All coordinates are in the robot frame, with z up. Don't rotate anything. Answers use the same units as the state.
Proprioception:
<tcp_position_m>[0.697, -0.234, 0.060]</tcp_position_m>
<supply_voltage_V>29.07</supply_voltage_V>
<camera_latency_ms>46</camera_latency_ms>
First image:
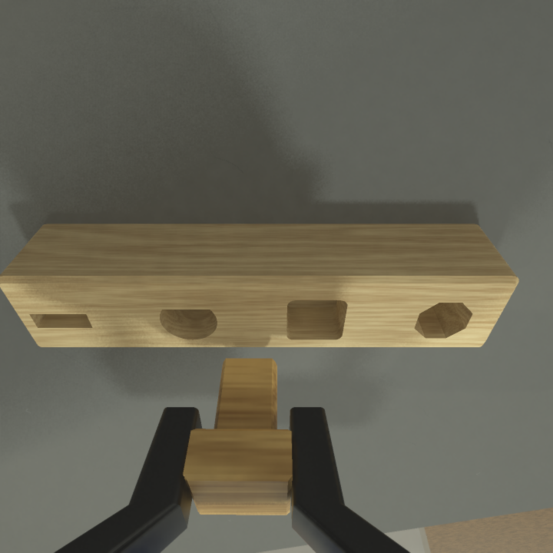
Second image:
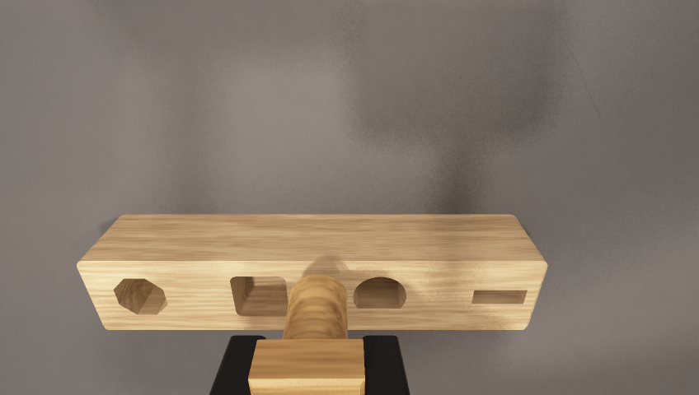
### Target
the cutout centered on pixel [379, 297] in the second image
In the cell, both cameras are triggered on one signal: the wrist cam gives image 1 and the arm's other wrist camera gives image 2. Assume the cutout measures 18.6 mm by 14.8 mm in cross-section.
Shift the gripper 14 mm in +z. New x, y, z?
[0.697, -0.234, 0.074]
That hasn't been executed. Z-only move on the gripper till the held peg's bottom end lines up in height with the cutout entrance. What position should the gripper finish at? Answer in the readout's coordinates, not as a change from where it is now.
[0.697, -0.234, 0.049]
